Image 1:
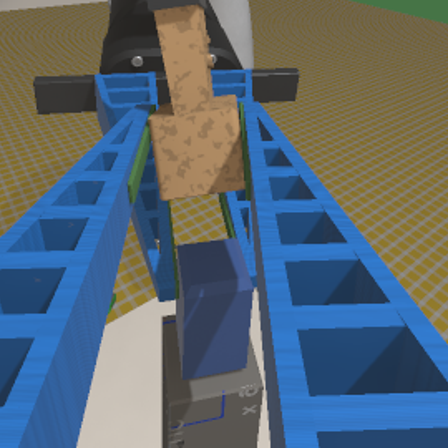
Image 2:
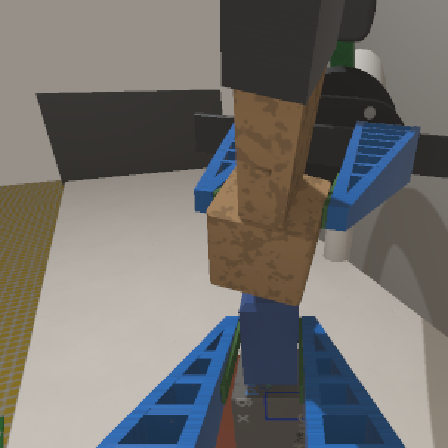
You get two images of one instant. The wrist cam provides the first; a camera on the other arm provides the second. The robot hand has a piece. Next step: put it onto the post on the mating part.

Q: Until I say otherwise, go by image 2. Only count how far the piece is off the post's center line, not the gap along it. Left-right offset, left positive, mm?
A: 1 mm
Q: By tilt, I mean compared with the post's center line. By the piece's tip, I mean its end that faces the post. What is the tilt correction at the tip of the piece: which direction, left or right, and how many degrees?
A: Right, 6°
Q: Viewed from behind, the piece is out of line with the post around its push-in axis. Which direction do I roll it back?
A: Counterclockwise
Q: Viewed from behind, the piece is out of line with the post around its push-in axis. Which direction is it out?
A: Clockwise
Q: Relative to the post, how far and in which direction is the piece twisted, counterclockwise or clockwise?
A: It's twisted 12° clockwise.
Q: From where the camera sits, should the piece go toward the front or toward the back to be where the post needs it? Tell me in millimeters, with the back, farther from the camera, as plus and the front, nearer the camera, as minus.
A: +12 mm
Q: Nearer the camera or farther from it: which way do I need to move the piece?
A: Farther from it.
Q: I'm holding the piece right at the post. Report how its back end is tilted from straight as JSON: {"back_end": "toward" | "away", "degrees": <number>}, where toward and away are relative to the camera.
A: {"back_end": "toward", "degrees": 19}
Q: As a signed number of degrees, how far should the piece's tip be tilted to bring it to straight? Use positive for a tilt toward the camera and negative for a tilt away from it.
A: +19°
